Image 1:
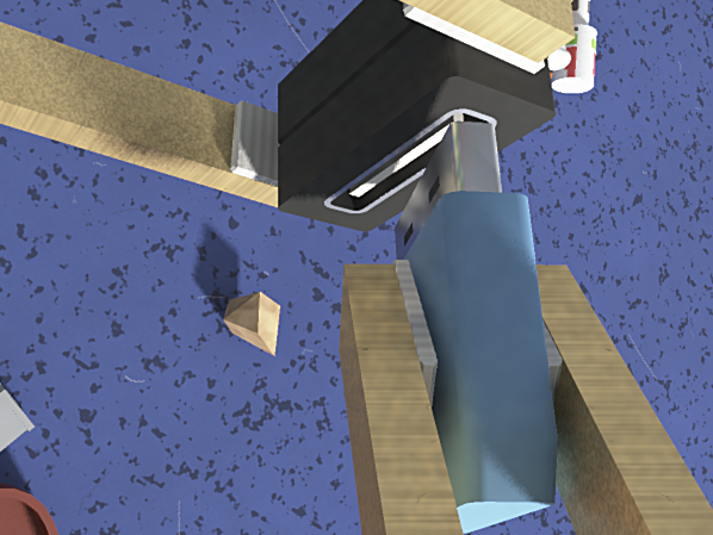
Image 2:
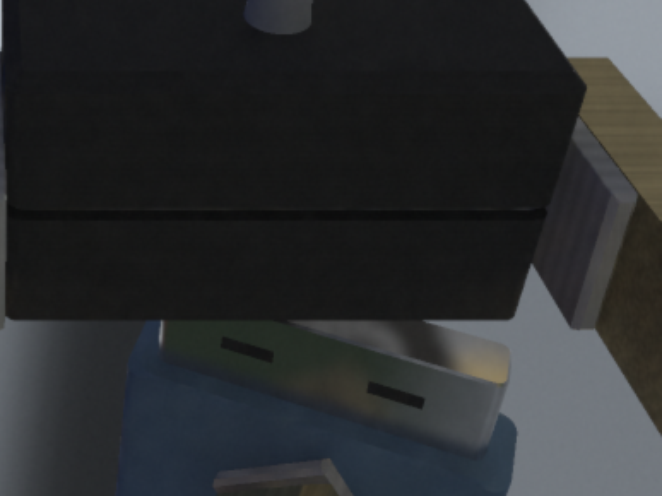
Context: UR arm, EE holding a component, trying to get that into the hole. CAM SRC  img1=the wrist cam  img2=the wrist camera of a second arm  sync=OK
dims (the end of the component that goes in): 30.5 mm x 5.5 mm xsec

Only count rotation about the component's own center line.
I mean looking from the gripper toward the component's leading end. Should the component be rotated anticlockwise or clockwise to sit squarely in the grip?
Anticlockwise
